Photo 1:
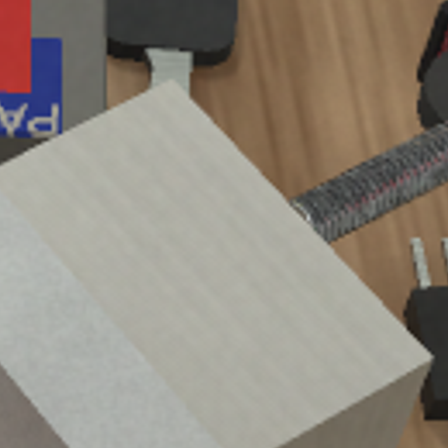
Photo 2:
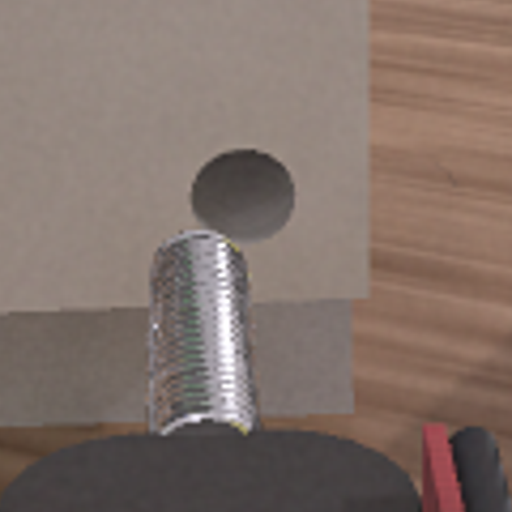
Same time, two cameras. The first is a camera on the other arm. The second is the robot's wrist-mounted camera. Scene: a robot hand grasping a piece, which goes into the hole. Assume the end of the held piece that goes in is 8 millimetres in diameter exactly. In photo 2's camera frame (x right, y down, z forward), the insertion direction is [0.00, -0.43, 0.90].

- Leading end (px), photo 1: (295, 228)
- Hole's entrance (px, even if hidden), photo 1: (196, 251)
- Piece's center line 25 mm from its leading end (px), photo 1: (437, 156)
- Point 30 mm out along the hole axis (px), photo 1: (368, 159)
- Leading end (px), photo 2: (198, 272)
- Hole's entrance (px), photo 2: (242, 197)
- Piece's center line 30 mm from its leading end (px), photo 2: (206, 476)
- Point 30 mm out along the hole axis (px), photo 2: (262, 366)
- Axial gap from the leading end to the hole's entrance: 14.0 mm
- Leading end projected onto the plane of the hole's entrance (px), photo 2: (194, 200)
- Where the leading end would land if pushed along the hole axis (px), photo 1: (214, 272)

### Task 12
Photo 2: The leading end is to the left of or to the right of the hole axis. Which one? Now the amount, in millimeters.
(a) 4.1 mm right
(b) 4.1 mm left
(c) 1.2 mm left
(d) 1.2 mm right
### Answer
b

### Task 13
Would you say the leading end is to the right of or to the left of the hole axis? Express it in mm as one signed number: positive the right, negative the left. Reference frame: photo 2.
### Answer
-4.1

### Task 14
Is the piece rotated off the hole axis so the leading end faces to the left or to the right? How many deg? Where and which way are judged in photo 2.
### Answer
Right, 1 degree

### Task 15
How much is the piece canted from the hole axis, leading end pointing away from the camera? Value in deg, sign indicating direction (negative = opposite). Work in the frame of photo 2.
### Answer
-1
